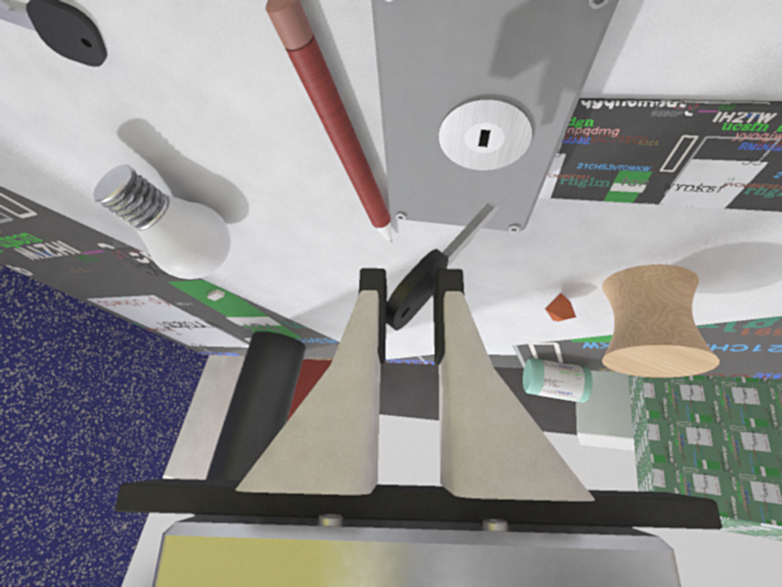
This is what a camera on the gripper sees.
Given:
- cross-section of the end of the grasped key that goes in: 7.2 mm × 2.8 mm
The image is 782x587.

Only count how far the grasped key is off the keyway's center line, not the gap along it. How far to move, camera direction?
7.8 mm toward the camera.
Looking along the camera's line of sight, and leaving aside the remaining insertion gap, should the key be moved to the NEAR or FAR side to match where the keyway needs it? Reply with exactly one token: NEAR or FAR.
NEAR
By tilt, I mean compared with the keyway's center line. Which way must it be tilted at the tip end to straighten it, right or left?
left
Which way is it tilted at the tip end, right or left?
right
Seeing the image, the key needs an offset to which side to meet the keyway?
The left
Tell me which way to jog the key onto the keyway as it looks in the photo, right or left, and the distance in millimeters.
Left, 5.0 millimeters
